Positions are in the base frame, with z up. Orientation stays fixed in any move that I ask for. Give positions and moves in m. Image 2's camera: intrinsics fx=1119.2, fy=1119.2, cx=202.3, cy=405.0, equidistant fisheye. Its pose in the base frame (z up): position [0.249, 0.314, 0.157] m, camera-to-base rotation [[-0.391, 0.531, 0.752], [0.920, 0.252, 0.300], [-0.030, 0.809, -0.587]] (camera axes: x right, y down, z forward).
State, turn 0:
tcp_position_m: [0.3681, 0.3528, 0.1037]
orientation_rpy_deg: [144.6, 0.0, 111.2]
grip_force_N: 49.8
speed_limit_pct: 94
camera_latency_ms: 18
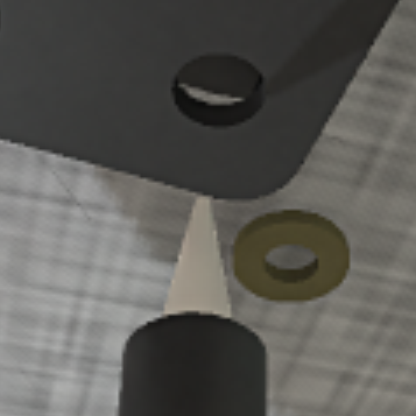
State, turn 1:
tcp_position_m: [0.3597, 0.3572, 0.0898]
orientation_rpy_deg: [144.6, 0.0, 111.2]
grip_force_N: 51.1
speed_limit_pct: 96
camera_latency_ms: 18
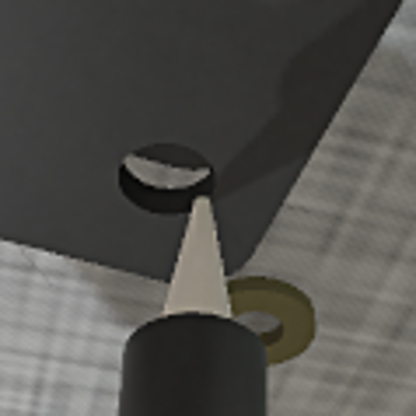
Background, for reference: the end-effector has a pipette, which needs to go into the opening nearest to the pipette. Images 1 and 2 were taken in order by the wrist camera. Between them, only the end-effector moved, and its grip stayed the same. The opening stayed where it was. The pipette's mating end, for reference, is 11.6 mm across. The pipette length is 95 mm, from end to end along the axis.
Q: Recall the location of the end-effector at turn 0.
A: [0.3681, 0.3528, 0.1037]
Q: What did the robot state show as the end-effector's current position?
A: [0.3597, 0.3572, 0.0898]
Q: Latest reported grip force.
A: 51.1 N
